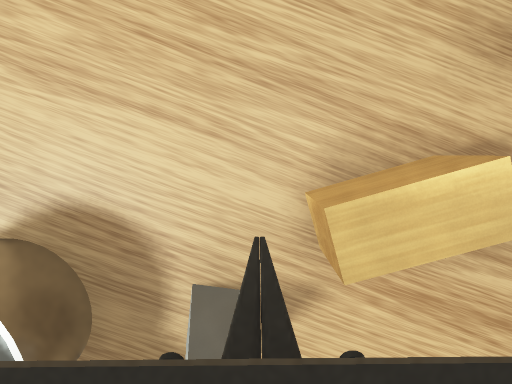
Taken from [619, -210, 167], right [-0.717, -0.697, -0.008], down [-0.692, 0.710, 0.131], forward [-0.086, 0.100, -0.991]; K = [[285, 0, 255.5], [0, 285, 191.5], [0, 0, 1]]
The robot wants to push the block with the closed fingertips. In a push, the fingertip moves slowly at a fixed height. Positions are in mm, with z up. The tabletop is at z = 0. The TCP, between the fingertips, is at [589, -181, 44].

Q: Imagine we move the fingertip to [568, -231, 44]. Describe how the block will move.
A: It slides, and turns clockwise by about 15° (seen from above).

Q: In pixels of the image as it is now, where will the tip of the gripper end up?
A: [375, 200]
